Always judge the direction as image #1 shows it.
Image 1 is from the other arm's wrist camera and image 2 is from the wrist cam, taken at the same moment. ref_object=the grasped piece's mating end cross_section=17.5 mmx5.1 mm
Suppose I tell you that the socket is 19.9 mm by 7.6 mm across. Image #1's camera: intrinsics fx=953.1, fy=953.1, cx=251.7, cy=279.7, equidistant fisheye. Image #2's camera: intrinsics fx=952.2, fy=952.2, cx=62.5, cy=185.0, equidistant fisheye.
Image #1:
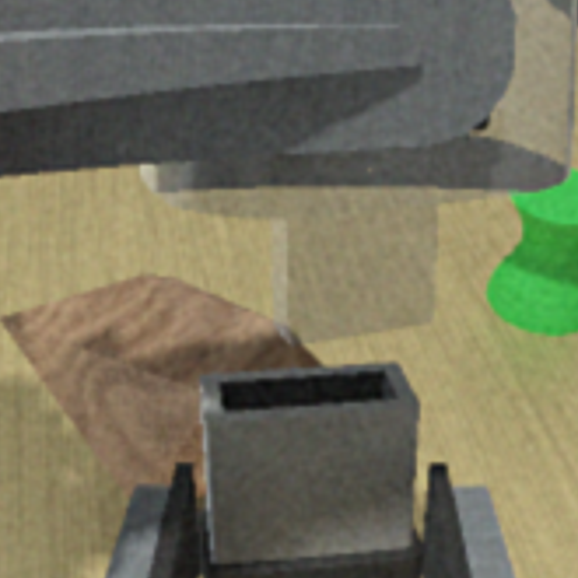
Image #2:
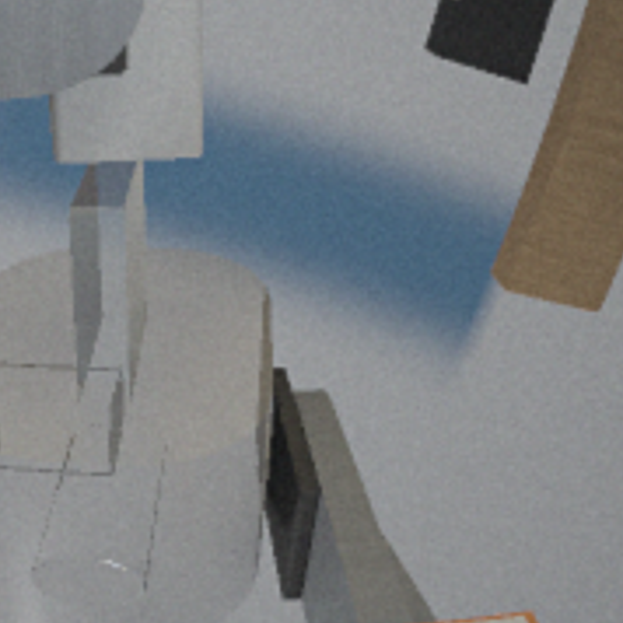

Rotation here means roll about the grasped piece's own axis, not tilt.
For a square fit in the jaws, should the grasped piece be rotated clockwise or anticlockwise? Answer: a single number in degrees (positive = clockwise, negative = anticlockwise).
+8
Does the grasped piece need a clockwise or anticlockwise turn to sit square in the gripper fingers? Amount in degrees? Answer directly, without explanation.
8 deg clockwise
